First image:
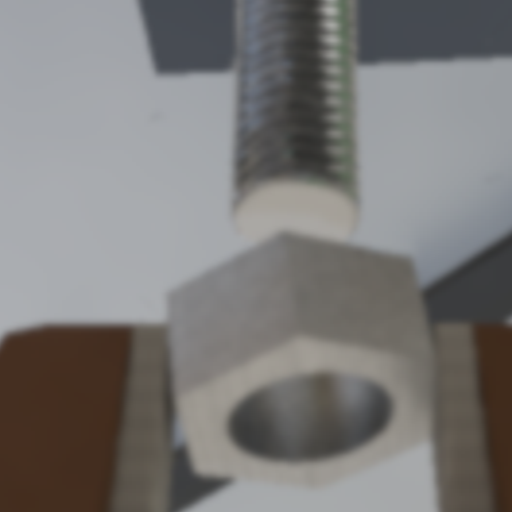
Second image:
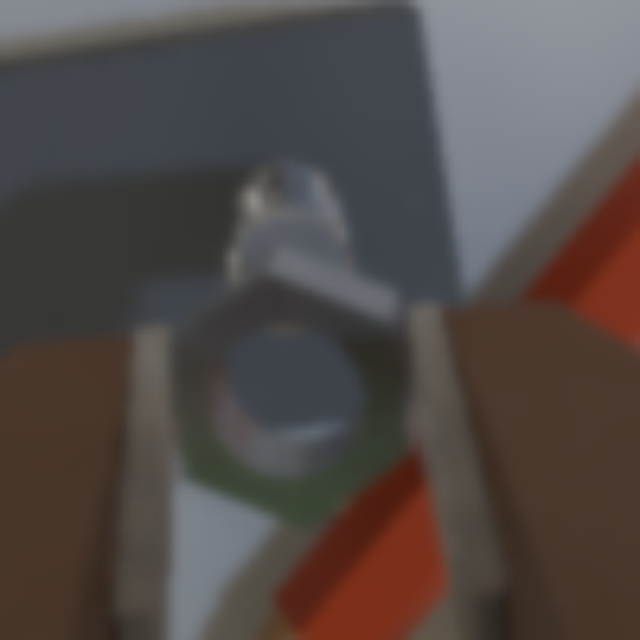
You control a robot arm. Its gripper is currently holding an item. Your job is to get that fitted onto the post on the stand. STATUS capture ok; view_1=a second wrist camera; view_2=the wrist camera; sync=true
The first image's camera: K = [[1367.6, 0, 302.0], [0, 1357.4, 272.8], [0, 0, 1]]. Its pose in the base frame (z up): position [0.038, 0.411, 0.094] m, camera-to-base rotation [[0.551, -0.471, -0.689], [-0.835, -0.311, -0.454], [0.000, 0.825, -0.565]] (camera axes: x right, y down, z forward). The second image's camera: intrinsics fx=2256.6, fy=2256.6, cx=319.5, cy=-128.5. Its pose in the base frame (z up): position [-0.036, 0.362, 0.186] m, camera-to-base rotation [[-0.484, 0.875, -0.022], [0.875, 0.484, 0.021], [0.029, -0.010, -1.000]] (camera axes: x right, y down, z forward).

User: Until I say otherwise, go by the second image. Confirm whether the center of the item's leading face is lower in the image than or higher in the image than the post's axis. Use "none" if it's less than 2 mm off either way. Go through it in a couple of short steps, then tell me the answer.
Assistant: Leading end at [299, 367], post at [291, 272]
Gap along the axis ≈ 9.2 mm
Pushed straight on, it lands at [296, 336]
Its miss has a component of 64.3 px toward the bottom of the picture
Scale that way ≈ 16.04 px/mm
Offset = 64.3 / 16.04 = 4.0 mm
=> lower

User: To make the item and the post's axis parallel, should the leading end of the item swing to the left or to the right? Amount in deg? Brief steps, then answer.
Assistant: Leading end at [299, 367]
10 mm back along its center line: [280, 419]
If it were straight, that would be at [302, 406]
The difference has a component of 22.1 px to the left
At about 18.53 px/mm, that's 22.1 / 18.53 = 1.2 mm
Its rear end leans asin(1.2 / 10) = 7° that way, so its leading end points to the right
=> 7 degrees left

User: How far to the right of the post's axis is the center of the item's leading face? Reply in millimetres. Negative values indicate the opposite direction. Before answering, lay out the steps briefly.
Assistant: Leading end at [299, 367], post at [291, 272]
Gap along the axis ≈ 9.2 mm
Pushed straight on, it lands at [296, 336]
Its miss has a component of 4.9 px to the right
Scale that way ≈ 16.01 px/mm
Offset = 4.9 / 16.01 = 0.3 mm
=> 0.3

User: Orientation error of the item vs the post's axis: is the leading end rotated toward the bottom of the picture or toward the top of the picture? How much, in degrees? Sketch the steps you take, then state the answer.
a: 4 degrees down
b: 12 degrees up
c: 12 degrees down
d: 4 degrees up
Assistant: Leading end at [299, 367]
10 mm back along its center line: [280, 419]
If it were straight, that would be at [302, 406]
The difference has a component of 13.2 px toward the bottom of the picture
At about 18.57 px/mm, that's 13.2 / 18.57 = 0.7 mm
Its rear end leans asin(0.7 / 10) = 4° that way, so its leading end points toward the top of the picture
=> d
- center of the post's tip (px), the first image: [295, 220]
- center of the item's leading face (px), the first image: [294, 312]
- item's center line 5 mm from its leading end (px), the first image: [306, 390]
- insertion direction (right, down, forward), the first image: [0.00, -0.83, 0.56]
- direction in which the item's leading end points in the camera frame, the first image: [-0.12, -0.78, 0.61]
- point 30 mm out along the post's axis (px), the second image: [301, 374]
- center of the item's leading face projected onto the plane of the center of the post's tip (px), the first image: [295, 178]
